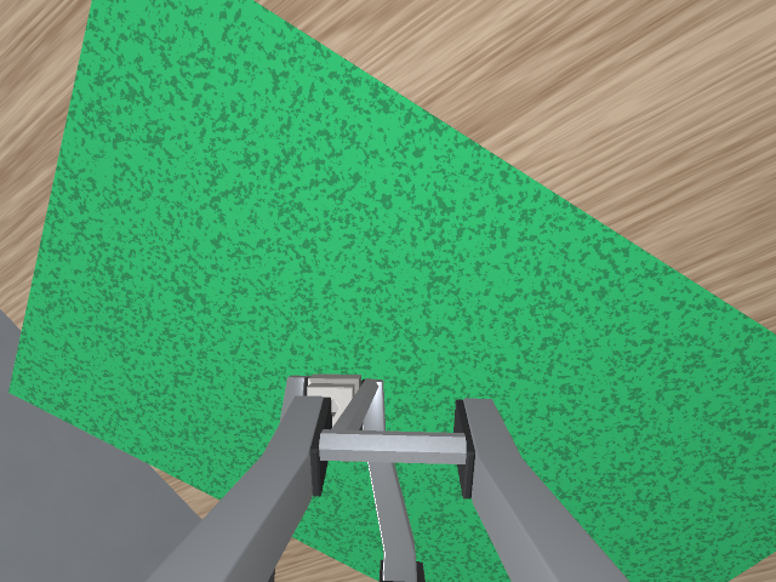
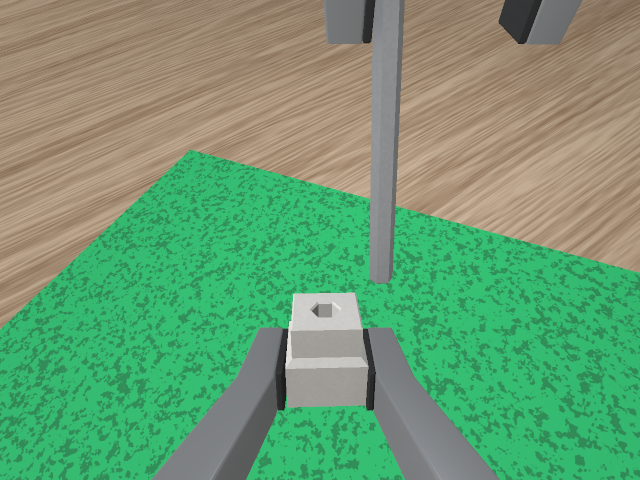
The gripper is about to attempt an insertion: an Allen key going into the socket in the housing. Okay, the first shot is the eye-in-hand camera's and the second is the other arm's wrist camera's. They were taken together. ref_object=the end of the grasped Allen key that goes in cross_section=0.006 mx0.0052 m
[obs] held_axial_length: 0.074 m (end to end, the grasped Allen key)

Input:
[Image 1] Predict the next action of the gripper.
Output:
Swing the Allen key's tail end 2° right, pivoting on its tip. Move the Allen key 14.7 mm left and 8.4 mm down in the image. Then slide it straight in.
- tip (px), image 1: (370, 385)
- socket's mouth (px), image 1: (329, 408)
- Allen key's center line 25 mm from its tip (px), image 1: (362, 399)
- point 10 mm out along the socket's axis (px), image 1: (325, 414)
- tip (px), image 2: (380, 279)
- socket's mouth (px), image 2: (325, 309)
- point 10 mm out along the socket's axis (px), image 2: (325, 272)
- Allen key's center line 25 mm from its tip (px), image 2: (383, 185)
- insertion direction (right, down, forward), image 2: [0.00, 0.90, 0.43]
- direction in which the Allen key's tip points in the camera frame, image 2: [0.04, 0.90, 0.44]
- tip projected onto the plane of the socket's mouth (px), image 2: (380, 289)
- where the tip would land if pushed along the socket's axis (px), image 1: (370, 384)
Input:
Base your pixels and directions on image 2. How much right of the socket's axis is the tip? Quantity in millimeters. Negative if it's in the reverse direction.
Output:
+13.3
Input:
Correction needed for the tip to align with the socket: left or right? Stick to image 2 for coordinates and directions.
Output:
left
